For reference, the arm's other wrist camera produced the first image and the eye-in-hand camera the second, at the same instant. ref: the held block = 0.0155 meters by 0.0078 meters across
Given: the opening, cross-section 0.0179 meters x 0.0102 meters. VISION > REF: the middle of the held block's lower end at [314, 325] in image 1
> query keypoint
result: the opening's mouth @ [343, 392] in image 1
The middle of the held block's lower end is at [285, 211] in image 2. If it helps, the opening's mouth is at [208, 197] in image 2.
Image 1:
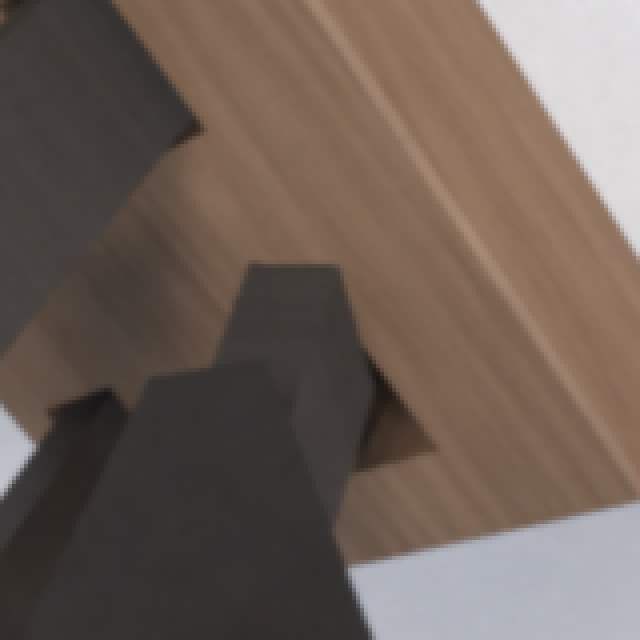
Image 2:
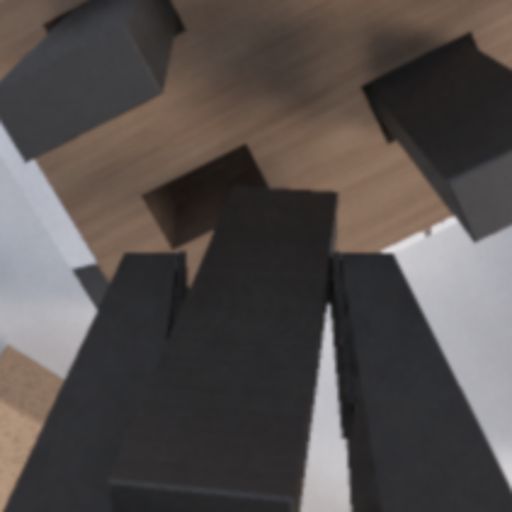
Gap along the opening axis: 5 mm
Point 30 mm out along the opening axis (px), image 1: [214, 634]

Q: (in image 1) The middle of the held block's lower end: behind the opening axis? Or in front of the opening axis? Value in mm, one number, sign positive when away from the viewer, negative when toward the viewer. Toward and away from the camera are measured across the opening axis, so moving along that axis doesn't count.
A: -10

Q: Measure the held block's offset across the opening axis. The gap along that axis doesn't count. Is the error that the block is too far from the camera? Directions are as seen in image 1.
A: No

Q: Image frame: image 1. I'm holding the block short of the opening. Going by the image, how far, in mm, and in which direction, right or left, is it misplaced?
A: 5 mm, left
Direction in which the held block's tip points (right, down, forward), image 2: [0.14, -0.37, 0.92]
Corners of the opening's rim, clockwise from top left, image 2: [140, 195], [246, 142], [276, 199], [172, 250]
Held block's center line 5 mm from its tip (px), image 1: [300, 370]
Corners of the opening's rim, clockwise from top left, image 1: [246, 334], [331, 302], [439, 450], [353, 474]

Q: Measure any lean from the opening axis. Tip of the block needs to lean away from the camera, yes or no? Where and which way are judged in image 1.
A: Yes

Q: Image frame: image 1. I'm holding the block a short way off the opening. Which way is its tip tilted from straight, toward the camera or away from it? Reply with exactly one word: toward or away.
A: toward
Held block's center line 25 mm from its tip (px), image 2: [263, 294]
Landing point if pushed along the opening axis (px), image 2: [282, 201]
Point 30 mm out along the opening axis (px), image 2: [210, 278]

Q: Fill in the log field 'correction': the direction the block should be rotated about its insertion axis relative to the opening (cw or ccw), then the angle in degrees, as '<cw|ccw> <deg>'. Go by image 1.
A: ccw 26.8

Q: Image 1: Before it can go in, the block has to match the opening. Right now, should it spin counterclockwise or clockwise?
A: counterclockwise
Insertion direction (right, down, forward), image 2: [-0.05, -0.30, 0.95]
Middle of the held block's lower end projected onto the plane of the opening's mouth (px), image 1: [333, 293]

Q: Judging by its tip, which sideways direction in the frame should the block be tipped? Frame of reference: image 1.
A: Right

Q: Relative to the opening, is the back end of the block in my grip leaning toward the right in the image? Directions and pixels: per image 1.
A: Yes

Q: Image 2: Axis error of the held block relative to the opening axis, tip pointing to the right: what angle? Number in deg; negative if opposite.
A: 11.6

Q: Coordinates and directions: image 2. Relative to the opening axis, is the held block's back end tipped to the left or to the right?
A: Left
